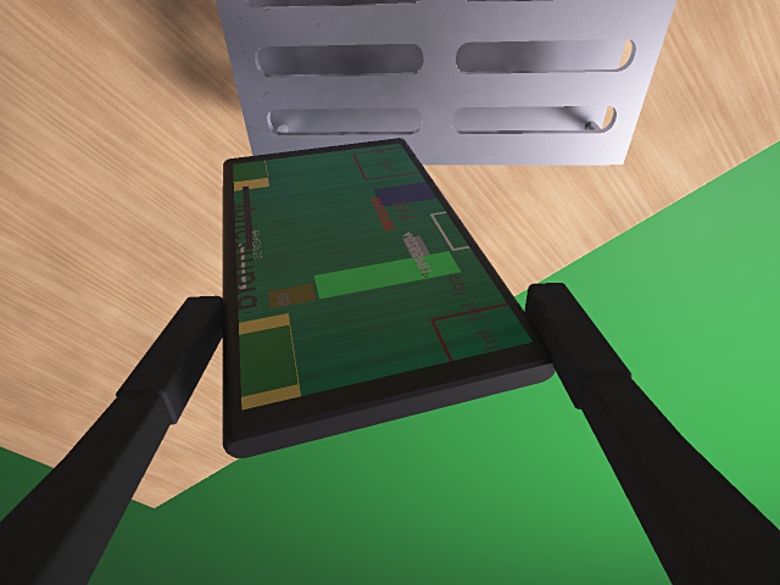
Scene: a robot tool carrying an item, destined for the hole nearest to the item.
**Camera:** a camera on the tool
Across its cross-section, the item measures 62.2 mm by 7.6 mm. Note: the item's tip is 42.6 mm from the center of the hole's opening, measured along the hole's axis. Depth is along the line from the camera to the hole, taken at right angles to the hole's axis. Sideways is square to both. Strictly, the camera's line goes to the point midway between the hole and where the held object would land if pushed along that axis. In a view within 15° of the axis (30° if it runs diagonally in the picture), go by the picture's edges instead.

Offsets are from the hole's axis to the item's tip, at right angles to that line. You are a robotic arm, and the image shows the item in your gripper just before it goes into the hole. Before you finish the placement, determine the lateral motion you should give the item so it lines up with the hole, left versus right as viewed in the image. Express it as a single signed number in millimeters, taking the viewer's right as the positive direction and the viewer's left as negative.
+3 mm

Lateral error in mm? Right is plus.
-3 mm

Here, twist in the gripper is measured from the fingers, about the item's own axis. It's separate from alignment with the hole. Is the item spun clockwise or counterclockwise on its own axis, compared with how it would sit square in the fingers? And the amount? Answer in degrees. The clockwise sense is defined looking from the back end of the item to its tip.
clockwise, 2°

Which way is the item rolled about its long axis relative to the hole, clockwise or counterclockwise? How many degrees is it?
clockwise, 1°

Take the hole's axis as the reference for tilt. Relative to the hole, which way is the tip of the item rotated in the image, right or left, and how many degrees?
Left, 19 degrees

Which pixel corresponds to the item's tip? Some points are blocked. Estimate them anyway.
(318, 157)

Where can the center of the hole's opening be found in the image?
(343, 122)

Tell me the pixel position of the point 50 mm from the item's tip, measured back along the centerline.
(348, 244)

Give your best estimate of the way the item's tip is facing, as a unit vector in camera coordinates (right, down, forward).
[-0.27, -0.67, 0.69]

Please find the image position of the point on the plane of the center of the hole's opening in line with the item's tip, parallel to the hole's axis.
(338, 117)

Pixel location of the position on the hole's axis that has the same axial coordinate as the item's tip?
(325, 162)

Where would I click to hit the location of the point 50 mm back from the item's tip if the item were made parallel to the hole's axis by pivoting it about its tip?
(280, 235)

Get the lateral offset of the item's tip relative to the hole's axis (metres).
0.003 m
